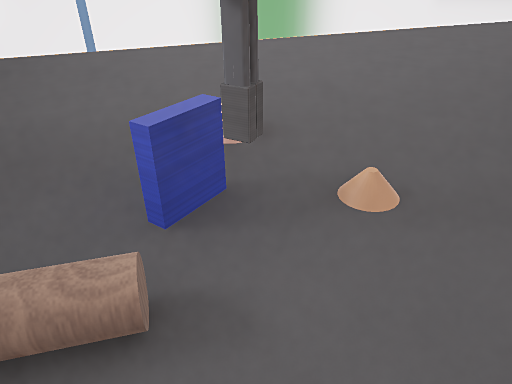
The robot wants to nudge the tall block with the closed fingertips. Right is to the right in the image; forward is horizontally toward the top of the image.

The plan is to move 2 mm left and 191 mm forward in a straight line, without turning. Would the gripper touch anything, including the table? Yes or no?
No
